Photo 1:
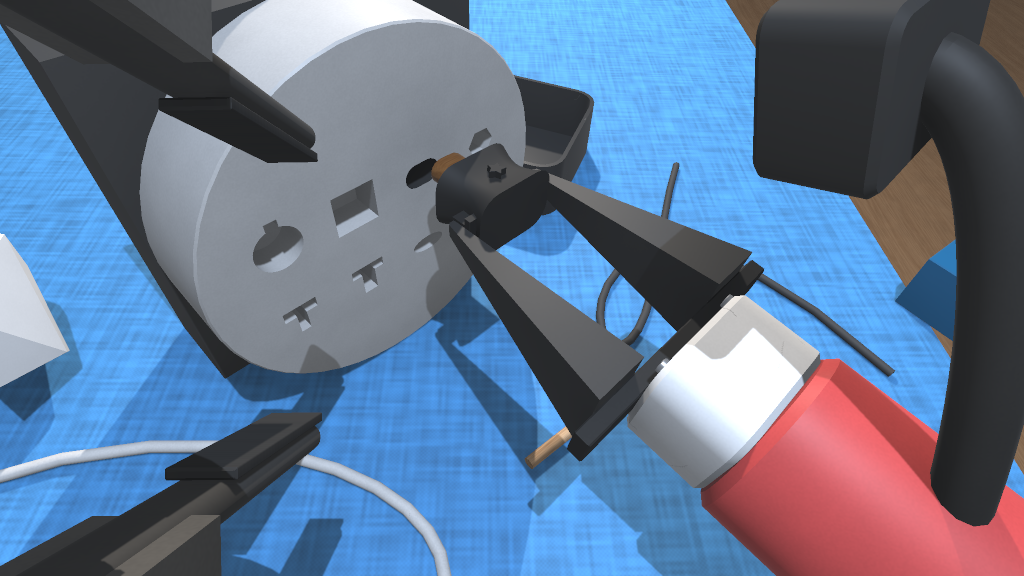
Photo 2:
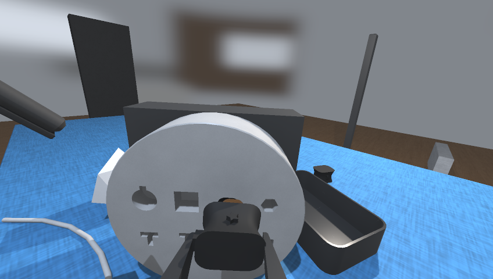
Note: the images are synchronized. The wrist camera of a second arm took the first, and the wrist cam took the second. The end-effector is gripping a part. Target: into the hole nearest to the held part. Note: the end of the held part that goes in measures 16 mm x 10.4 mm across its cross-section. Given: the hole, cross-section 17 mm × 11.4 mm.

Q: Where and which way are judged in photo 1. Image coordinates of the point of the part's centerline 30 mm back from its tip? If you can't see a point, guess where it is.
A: (499, 201)
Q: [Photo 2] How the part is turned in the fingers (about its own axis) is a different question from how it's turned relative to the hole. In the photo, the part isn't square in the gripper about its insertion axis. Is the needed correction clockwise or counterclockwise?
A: Counterclockwise
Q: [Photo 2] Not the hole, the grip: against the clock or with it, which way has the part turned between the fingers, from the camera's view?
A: with
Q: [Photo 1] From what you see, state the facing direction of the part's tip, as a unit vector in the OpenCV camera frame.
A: [-0.73, -0.53, 0.43]
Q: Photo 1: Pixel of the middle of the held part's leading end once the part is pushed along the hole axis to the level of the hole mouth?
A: (428, 154)
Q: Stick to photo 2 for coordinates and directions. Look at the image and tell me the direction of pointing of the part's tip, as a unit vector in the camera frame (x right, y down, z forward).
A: [-0.04, -0.32, 0.95]
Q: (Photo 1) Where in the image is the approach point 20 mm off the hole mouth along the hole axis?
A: (454, 196)
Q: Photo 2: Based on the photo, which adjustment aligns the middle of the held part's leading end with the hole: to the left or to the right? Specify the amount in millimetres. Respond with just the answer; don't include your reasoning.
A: Left, 3.4 mm
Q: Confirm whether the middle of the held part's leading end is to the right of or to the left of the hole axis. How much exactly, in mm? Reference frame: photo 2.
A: Right, 3.4 mm
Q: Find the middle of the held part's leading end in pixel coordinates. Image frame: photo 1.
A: (445, 166)
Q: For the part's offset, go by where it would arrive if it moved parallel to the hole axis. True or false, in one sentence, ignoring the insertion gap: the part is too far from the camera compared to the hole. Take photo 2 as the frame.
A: False, it is not too far from the camera.
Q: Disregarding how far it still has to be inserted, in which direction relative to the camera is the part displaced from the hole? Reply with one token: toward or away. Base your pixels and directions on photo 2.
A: toward
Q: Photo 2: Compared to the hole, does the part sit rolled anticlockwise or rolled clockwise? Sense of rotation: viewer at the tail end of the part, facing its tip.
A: Clockwise
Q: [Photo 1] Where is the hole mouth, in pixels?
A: (422, 173)
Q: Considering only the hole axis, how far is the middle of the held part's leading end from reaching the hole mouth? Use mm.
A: 10.7 mm
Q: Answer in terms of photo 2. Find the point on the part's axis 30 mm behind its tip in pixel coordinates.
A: (230, 239)
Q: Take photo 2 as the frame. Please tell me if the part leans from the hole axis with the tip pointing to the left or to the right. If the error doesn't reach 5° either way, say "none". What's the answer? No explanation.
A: none
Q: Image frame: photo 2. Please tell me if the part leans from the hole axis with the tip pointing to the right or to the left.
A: Left
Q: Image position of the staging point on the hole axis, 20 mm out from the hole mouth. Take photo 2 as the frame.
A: (225, 222)
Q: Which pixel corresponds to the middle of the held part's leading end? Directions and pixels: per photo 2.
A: (232, 204)
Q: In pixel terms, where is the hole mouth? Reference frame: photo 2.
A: (228, 203)
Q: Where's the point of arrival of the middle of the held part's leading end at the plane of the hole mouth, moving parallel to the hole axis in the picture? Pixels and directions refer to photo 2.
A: (233, 195)
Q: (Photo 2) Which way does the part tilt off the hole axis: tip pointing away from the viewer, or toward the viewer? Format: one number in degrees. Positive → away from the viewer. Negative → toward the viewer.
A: 0
